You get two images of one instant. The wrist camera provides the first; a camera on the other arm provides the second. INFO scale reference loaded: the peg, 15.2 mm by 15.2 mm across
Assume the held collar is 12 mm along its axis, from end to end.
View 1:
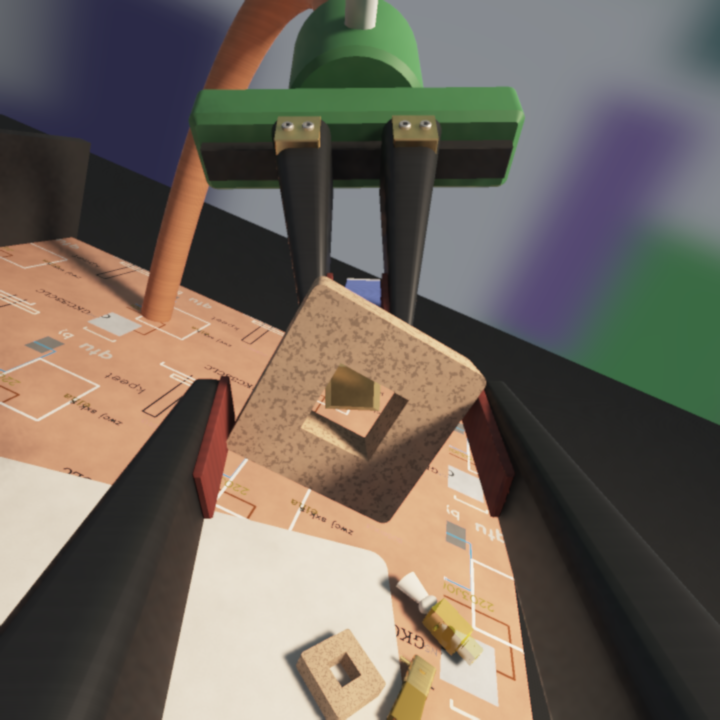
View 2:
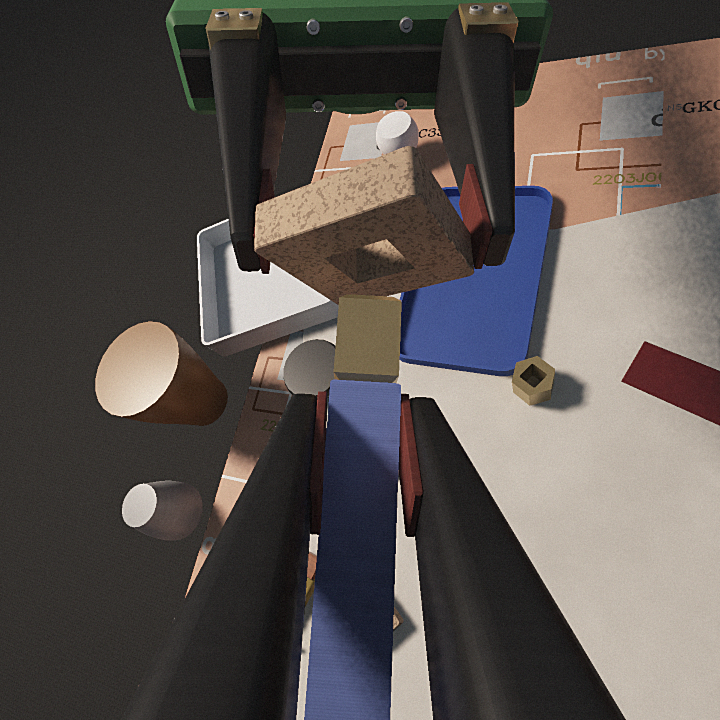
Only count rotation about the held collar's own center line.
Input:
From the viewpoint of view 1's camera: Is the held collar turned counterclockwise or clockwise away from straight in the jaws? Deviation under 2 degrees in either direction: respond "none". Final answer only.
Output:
Clockwise
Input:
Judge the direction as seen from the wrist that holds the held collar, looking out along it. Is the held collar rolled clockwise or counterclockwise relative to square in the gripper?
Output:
Clockwise
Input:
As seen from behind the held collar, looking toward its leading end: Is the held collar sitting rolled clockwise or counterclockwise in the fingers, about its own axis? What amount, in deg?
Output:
29 degrees clockwise
